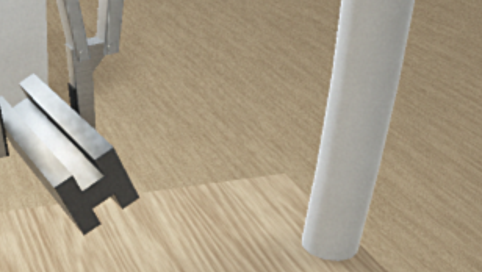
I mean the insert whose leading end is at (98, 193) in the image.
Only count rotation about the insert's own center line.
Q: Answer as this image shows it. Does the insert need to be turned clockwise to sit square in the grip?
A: yes

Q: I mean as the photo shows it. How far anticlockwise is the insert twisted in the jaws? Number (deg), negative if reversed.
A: 21

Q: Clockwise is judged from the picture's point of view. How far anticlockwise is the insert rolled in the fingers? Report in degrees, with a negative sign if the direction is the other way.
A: 21

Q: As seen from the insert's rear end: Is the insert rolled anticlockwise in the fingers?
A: no
